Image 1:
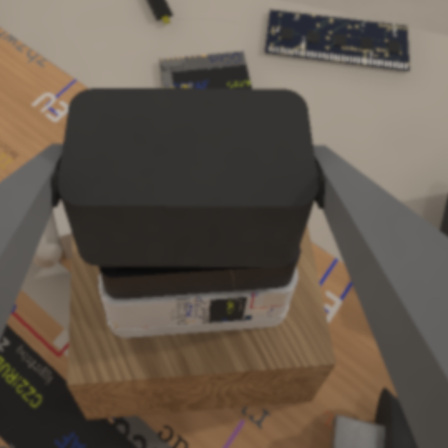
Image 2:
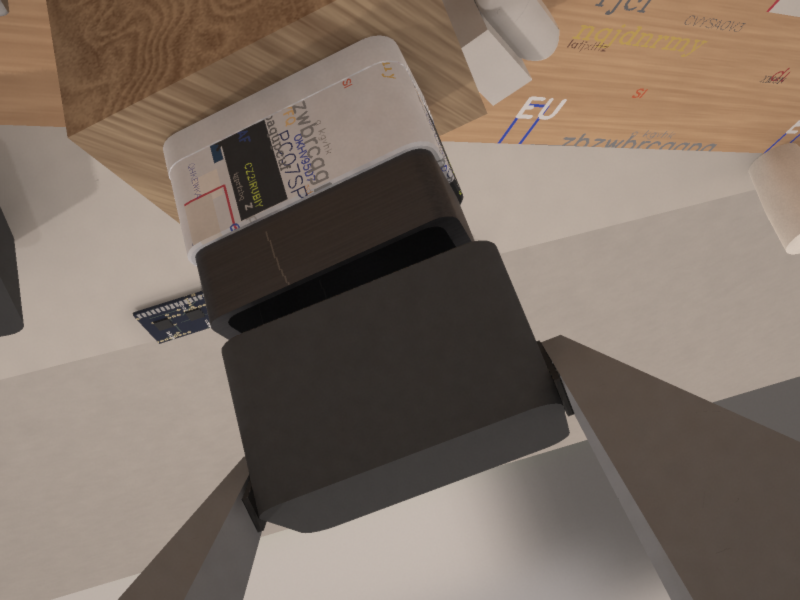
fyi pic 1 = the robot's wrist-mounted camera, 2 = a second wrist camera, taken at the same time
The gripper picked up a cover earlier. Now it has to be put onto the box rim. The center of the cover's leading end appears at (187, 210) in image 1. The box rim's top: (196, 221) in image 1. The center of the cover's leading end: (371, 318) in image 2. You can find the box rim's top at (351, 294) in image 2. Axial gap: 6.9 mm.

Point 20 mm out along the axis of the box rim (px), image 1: (197, 186)
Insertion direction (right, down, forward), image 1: [0.00, 0.63, 0.78]
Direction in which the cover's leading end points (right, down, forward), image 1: [0.00, 0.63, 0.78]
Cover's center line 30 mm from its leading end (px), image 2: (416, 456)
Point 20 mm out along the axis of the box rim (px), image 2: (378, 380)
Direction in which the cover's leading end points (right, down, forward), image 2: [-0.29, -0.85, 0.43]
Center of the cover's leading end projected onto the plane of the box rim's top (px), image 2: (362, 290)
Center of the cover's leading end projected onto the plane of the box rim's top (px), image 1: (187, 221)
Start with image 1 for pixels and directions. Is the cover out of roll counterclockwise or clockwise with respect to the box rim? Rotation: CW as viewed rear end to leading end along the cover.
Clockwise
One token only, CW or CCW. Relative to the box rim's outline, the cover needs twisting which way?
CCW
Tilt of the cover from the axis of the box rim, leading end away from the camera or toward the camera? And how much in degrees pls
0°
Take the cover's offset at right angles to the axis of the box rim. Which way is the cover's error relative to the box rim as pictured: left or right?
Left
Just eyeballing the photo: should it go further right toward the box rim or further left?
It should go further right.
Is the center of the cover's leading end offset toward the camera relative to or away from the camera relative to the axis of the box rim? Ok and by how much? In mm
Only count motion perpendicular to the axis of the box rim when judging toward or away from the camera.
Toward, 0.2 mm
